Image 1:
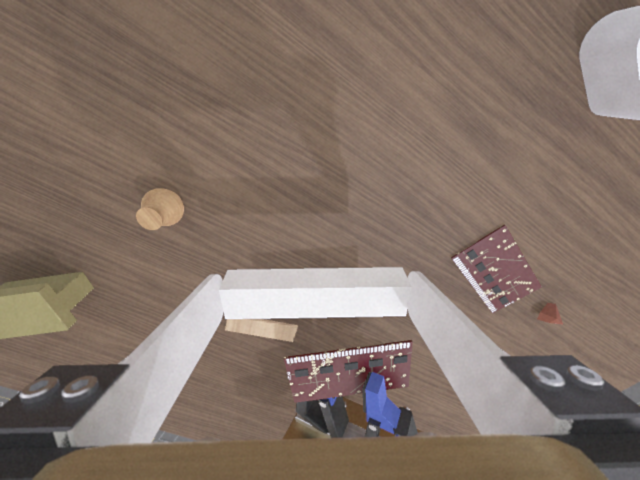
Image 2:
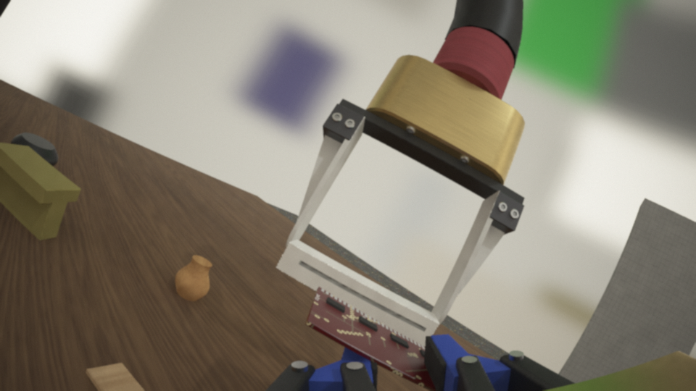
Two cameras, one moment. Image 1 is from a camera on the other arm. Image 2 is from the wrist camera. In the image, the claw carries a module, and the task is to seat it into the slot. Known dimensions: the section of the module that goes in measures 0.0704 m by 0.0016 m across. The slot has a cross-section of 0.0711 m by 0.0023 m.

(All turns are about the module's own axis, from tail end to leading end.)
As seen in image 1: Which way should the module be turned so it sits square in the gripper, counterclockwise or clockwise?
clockwise
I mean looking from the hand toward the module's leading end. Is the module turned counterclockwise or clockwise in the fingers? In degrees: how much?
clockwise, 32°
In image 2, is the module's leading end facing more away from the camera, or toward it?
away
